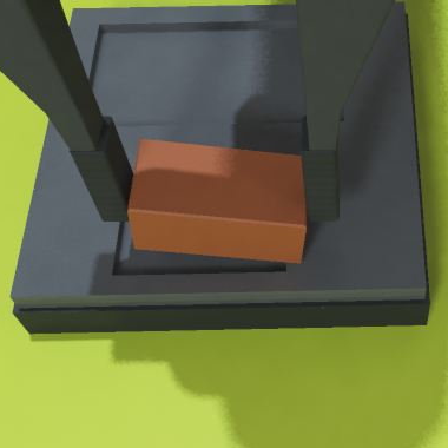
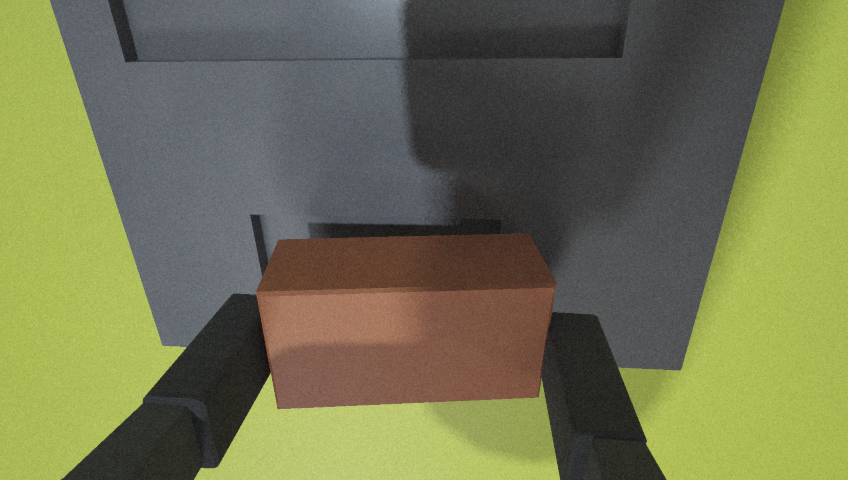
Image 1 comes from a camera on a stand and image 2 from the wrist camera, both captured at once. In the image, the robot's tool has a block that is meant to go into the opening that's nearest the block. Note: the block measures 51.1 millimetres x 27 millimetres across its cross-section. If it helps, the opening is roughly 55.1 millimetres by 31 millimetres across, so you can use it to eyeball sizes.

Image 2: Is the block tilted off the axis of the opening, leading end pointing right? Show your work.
Leading end at (406, 290)
20 mm back along its center line: (409, 350)
If it were straight, that would be at (392, 349)
The difference has a component of 17.1 px right
At about 5.49 px/mm, that's 17.1 / 5.49 = 3.1 mm
Its back end leans asin(3.1 / 20) = 9° that way, so its leading end points left
Answer: no

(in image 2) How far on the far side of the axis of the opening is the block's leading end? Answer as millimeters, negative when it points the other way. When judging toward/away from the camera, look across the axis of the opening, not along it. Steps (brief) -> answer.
Image 2: leading end at (406, 290), opening at (377, 278)
Image 1: leading end at (222, 222), opening at (202, 233)
Let g be the gap along the axis, d the offset away from image 2's camera, and s the offset to the right in image 2
s ≈ 6.8 mm
In image 2 it looks 0.4 mm out along the axis: 0.55 g + 0.84 d - 0.05 s = 0.4
In image 1 it looks 1.8 mm out along the axis: 0.61 g - 0.65 d - 0.45 s = 1.8
Solving: g = 5.2 mm, d = -2.6 mm
Answer: -2.6

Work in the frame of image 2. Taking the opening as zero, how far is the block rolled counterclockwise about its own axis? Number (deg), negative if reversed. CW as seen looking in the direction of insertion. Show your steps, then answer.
Across its leading end, its midline runs from (290, 293) to (518, 286)
Matched to the opening, that would run from (290, 296) to (519, 284)
So it's rolled about 1° clockwise
Answer: -1

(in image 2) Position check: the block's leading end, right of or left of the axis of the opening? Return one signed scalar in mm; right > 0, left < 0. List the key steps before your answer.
Leading end at (406, 290), opening at (377, 278)
Gap along the axis ≈ 5.2 mm
Pushed straight in, it lands at (409, 277)
Its miss has a component of 29.9 px right
Scale that way ≈ 4.38 px/mm
Offset = 29.9 / 4.38 = 6.8 mm
Answer: 6.8
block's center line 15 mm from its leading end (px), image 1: (222, 192)
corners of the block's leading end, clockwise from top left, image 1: (147, 182), (301, 197), (298, 262), (136, 248)
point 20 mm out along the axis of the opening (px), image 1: (190, 194)
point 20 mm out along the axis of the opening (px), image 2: (359, 332)
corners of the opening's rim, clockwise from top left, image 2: (249, 214), (502, 219), (495, 338), (272, 328)
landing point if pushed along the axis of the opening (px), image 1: (224, 231)

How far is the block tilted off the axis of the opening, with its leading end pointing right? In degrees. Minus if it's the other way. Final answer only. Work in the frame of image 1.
-8
